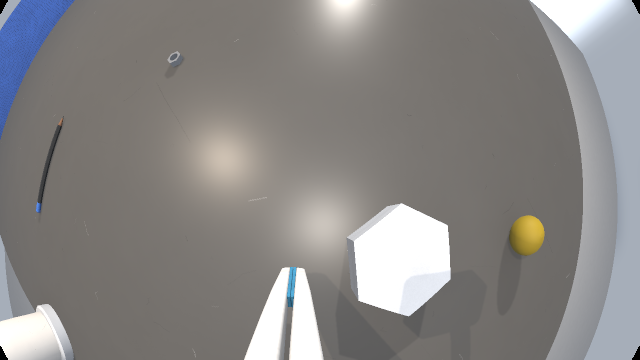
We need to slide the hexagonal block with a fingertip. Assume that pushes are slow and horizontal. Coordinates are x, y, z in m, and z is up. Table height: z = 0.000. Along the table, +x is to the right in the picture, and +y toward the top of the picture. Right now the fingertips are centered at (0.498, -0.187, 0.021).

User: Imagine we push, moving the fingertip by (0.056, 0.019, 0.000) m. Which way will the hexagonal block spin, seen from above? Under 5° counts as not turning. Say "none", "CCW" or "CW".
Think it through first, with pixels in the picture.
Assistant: The push goes from (293, 272) to (391, 236).
In the picture, it goes mostly right.
The center of mass is at (399, 259). Projected to the push's height, it's at (404, 261).
The push's line passes above the center of mass.
Pushing right, above the center of mass, turns it clockwise.
Answer: CW

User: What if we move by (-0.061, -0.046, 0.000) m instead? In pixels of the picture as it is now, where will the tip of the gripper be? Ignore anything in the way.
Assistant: (200, 330)

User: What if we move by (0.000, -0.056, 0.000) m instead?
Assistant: (296, 355)

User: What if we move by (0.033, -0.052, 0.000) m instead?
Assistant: (350, 348)

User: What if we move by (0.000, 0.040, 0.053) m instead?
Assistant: (280, 185)
